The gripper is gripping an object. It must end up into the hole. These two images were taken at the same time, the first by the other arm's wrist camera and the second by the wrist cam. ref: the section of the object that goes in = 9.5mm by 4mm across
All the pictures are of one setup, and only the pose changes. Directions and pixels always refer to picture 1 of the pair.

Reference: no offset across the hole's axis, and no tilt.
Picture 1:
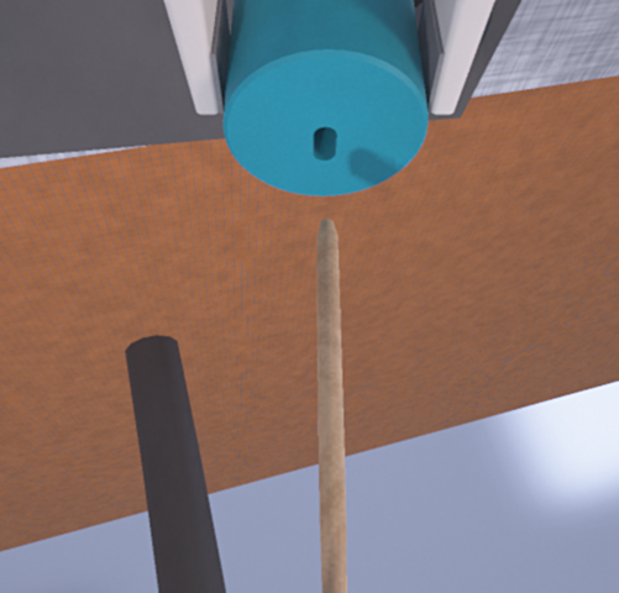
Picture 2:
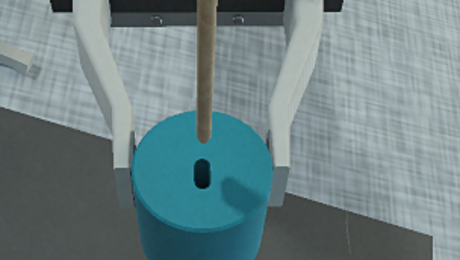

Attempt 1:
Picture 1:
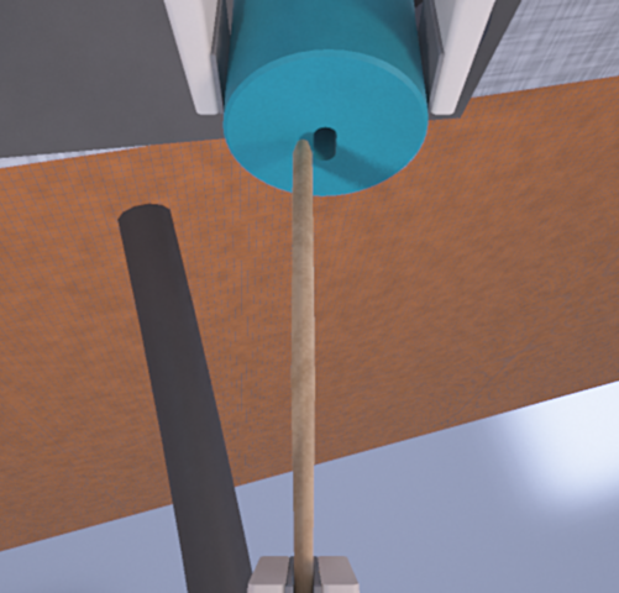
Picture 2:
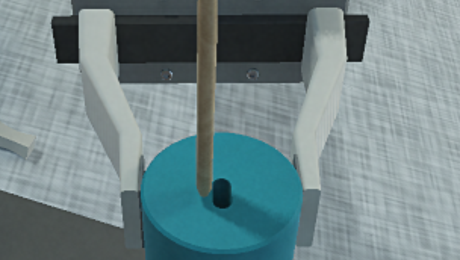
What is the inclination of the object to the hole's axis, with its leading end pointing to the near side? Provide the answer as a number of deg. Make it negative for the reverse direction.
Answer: 0
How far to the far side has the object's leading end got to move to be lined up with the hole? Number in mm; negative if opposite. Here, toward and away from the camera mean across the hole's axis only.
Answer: 0
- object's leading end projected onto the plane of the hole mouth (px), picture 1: (302, 143)
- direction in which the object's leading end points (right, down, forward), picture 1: [0.00, -0.89, 0.47]

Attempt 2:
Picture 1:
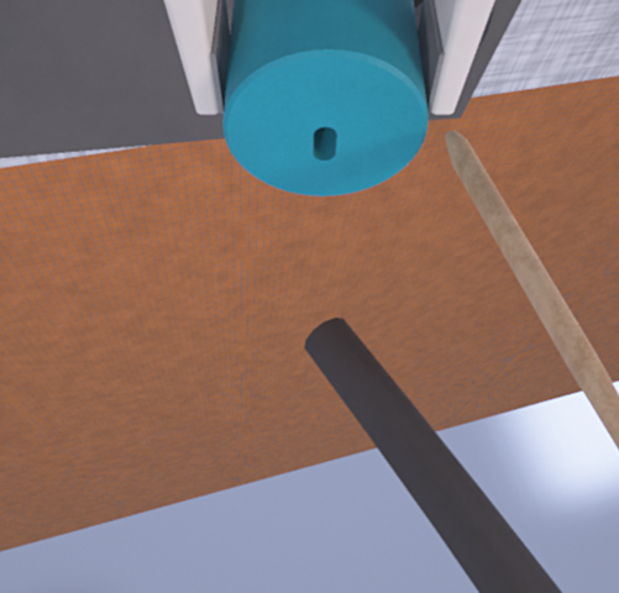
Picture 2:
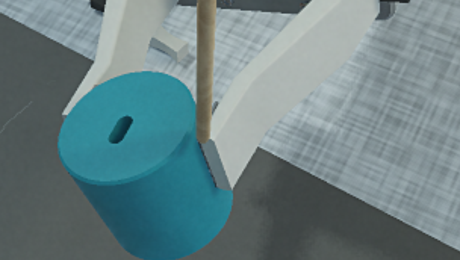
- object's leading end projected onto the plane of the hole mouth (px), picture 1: (450, 136)
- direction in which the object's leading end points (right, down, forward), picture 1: [-0.31, -0.84, 0.44]
